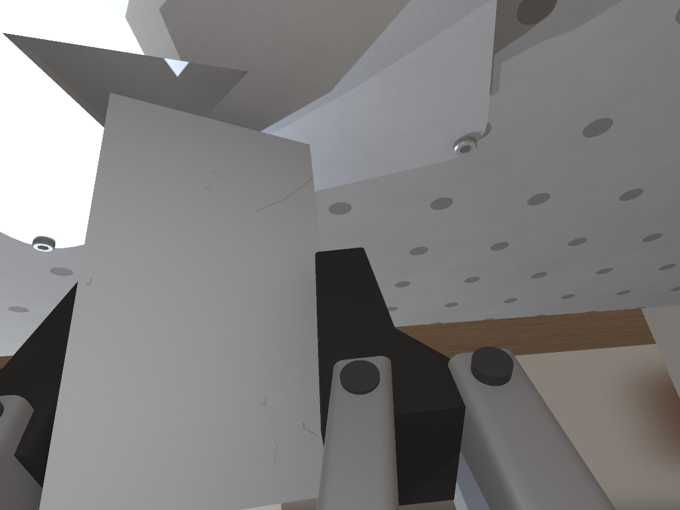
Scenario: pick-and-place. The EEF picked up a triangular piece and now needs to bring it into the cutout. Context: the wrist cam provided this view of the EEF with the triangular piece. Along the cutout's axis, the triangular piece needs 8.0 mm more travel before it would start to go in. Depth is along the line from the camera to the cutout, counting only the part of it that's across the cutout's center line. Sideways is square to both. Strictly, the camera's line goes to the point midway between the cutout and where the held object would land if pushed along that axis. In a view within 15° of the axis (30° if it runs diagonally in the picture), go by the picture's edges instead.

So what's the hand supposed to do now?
Twist the triangular piece 12° counterclockwise, as seen from its rear end. Shift the triangular piece 13.9 mm left and 3.9 mm toward the camera. Then slide it straight in.
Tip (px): (207, 156)
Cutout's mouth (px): (141, 102)
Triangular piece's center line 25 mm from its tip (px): (204, 258)
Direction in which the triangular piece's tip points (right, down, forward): [-0.11, -0.89, 0.45]
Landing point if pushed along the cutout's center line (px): (208, 128)
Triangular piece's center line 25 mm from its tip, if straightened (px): (202, 258)
